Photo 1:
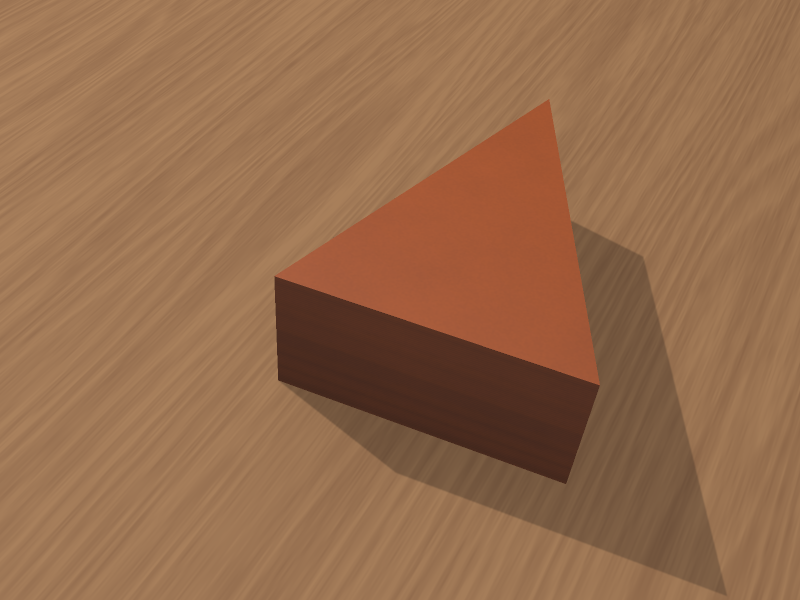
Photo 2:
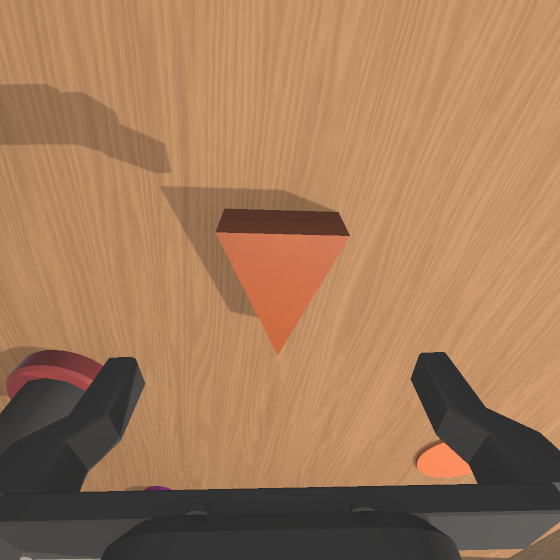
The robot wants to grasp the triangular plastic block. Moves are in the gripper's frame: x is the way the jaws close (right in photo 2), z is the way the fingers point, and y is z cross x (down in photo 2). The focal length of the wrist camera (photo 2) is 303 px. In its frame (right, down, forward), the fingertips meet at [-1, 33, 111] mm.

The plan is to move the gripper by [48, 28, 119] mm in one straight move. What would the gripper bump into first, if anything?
The triangular plastic block

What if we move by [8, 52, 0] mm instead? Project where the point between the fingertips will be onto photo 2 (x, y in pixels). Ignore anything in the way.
[297, 445]

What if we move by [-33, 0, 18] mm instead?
[198, 336]
